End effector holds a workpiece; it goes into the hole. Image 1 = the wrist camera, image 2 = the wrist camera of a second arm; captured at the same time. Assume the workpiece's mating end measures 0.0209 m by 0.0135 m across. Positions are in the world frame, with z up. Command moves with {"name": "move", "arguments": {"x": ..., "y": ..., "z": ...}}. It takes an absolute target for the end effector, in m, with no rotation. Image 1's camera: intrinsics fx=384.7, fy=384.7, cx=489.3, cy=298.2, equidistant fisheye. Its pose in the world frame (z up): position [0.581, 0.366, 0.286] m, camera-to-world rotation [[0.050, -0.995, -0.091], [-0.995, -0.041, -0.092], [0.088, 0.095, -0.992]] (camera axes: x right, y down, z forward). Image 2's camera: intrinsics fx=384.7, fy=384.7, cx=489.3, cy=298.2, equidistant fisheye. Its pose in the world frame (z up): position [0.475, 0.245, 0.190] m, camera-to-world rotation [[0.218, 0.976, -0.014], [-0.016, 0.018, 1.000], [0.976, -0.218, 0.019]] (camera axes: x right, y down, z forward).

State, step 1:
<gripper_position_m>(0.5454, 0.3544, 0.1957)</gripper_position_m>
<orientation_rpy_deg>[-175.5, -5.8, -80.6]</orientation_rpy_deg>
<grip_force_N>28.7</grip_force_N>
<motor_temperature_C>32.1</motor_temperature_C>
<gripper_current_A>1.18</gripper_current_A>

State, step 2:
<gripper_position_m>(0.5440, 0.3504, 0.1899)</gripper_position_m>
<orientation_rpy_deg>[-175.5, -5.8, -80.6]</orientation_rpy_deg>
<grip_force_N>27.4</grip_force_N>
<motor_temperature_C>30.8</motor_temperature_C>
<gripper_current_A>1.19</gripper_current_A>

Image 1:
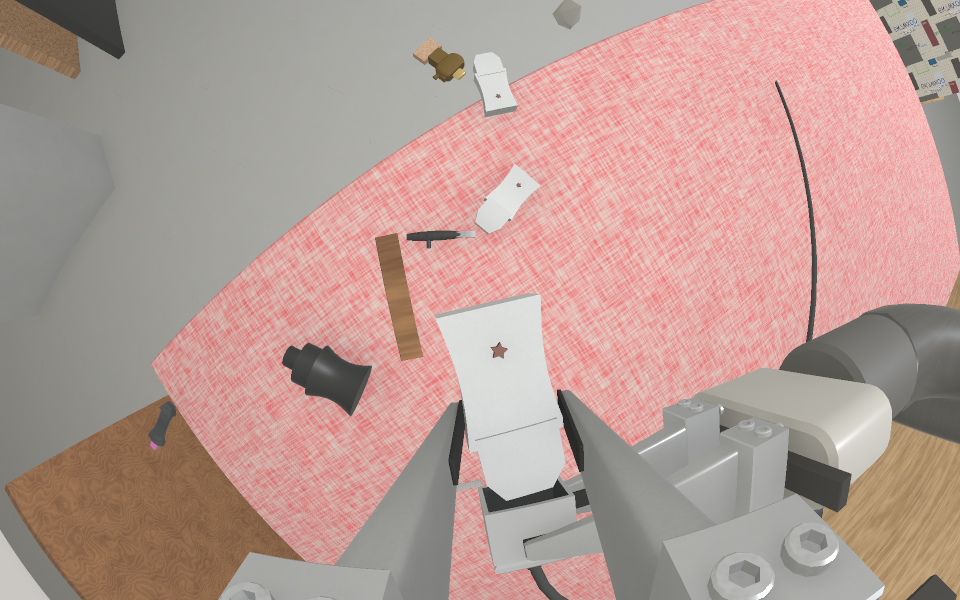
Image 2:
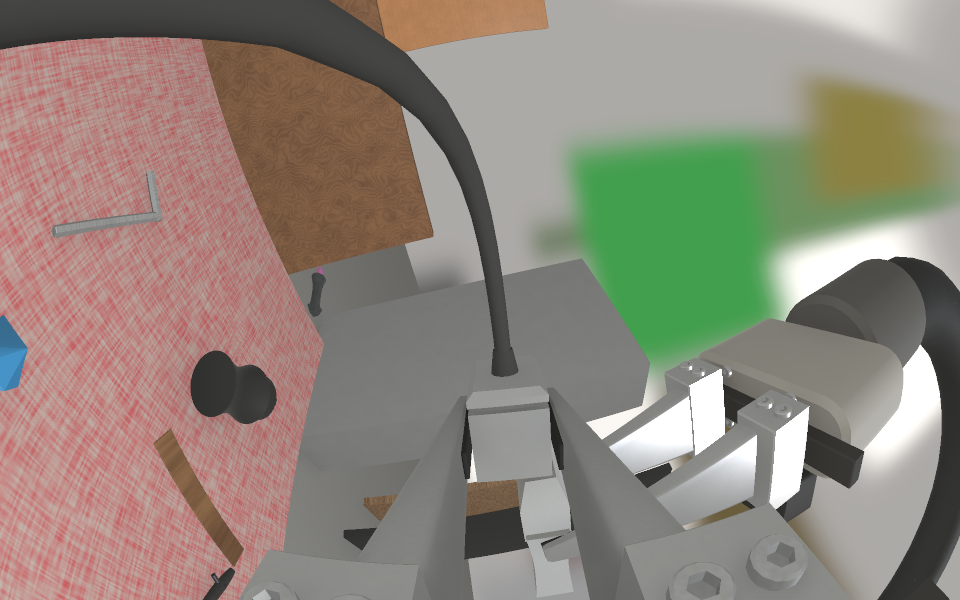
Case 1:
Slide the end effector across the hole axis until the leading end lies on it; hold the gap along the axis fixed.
{"name": "move", "arguments": {"x": 0.5432, "y": 0.3506, "z": 0.1831}}

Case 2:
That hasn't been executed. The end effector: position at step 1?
(0.5454, 0.3544, 0.1957)
